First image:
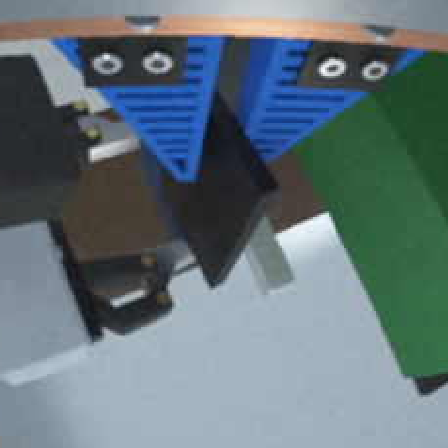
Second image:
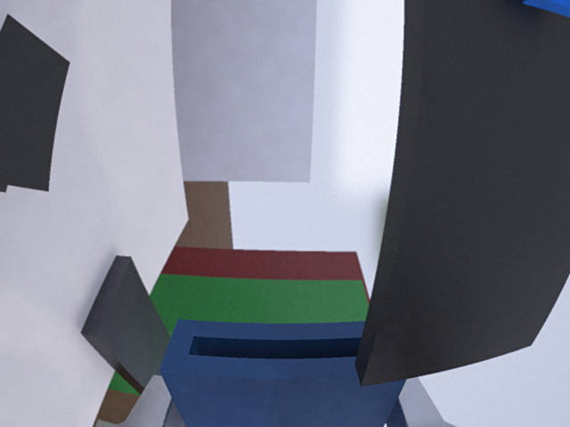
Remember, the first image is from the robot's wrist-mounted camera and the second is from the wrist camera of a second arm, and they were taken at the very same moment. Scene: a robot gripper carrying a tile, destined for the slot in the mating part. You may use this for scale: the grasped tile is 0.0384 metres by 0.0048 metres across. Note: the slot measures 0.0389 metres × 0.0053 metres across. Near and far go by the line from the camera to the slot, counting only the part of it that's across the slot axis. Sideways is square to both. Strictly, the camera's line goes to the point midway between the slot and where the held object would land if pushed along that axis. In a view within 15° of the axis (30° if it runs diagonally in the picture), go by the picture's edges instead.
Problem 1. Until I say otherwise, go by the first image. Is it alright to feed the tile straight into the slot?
No. Roll the tile 4° clockwise, as seen from its rear end. Move the tile 8.5 mm to the left and 31.7 mm away from the viewer. Then slide it straight in.
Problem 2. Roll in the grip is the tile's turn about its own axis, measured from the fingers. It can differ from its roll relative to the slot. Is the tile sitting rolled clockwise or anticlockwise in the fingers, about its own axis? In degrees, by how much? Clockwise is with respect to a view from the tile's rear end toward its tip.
25° anticlockwise
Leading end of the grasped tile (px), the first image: [191, 239]
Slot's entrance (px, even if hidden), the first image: [181, 163]
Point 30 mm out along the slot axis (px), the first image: [186, 121]
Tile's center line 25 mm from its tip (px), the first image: [198, 212]
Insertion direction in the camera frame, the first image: [0.02, 0.35, 0.94]
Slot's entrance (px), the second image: [284, 349]
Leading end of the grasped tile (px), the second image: [455, 358]
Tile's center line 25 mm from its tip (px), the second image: [505, 240]
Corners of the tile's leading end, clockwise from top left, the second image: [354, 365], [519, 331], [530, 346], [360, 387]
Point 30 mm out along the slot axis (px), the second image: [284, 214]
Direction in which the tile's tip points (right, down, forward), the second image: [-0.01, 0.91, 0.42]
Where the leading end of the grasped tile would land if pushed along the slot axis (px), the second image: [445, 376]
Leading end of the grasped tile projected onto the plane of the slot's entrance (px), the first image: [189, 244]
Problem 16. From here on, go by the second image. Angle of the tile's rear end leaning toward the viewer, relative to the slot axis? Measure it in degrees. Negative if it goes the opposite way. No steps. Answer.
0
